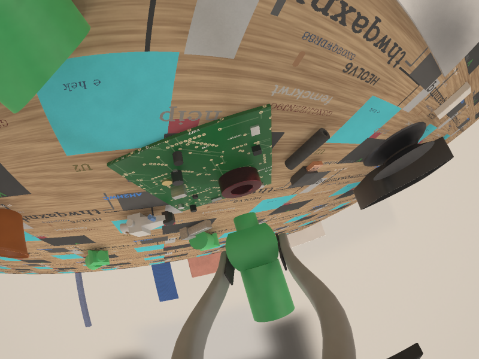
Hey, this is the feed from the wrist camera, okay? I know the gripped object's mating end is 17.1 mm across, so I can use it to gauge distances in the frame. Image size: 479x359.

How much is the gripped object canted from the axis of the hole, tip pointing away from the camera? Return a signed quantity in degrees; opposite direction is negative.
-2
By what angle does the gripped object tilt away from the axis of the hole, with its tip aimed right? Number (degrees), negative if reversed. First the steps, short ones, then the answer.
Tip at (244, 216)
50 mm back along its center line: (264, 280)
If it were straight, that would be at (263, 281)
The difference has a component of 0.4 px right
At about 1.42 px/mm, that's 0.4 / 1.42 = 0.3 mm
Its rear end leans asin(0.3 / 50) = 0° that way
Answer: 0
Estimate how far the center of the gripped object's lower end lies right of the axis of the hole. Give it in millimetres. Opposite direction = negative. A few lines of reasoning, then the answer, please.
Tip at (244, 216), hole at (242, 190)
Gap along the axis ≈ 19.5 mm
Pushed straight in, it lands at (237, 192)
Its miss has a component of 5.3 px left
Scale that way ≈ 1.31 px/mm
Offset = 5.3 / 1.31 = 4.0 mm
Answer: -4.0
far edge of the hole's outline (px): (243, 193)
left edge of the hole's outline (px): (231, 193)
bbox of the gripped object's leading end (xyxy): [233, 212, 254, 219]
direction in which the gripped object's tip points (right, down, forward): [-0.28, -0.90, 0.34]
